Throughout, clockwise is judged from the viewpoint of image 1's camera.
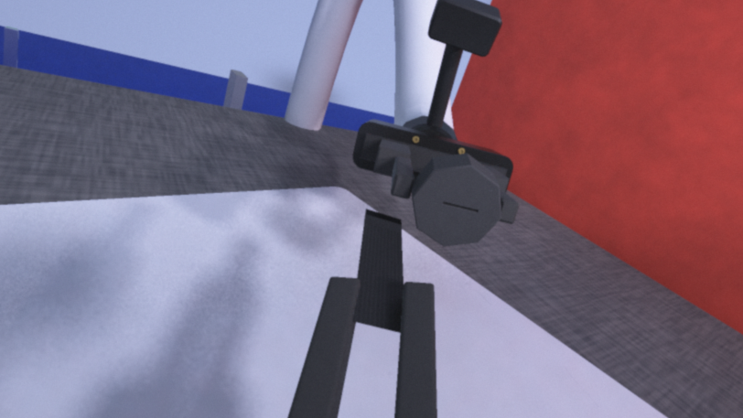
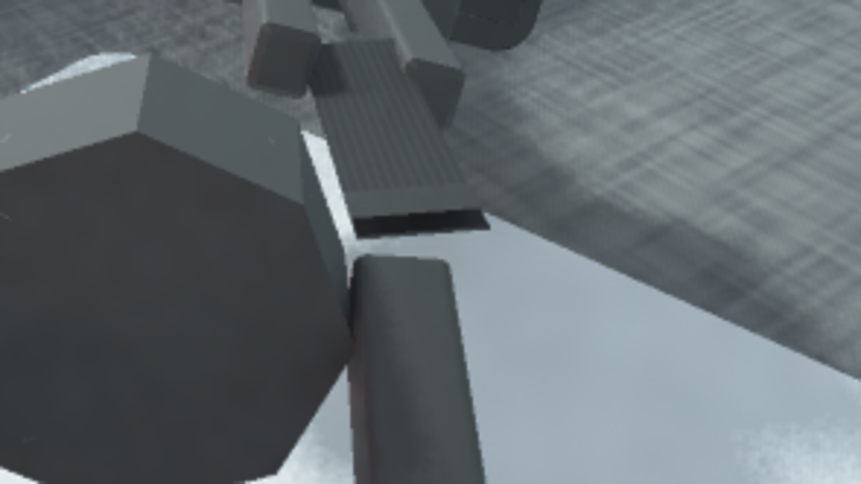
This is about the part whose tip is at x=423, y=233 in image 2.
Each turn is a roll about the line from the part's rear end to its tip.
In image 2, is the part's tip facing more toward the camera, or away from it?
Toward

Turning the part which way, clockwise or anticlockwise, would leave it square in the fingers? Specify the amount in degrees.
Anticlockwise, 18°

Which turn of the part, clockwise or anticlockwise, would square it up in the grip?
Anticlockwise
